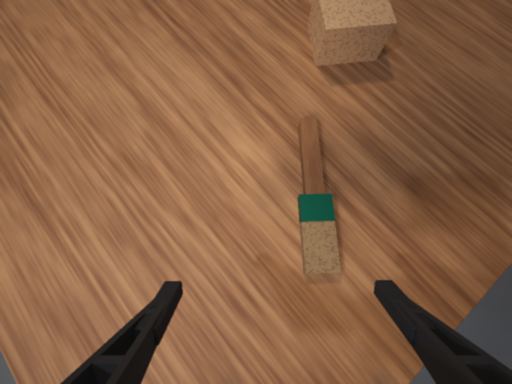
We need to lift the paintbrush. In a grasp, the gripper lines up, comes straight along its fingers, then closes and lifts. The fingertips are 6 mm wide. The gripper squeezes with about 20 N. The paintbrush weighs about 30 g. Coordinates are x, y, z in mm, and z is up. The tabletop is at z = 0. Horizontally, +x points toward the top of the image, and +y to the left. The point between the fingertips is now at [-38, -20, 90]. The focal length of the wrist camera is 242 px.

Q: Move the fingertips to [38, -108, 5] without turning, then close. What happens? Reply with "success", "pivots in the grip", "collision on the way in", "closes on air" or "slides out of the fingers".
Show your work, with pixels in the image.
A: Open fingertips: [305, 195] and [414, 194]
Their height above the table: 5 mm
Way in: a finger hits the paintbrush at [300, 202].
Answer: collision on the way in

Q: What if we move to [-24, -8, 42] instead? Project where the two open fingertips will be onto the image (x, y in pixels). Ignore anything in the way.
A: [188, 260] and [326, 259]

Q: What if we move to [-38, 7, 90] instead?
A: [135, 287] and [324, 286]
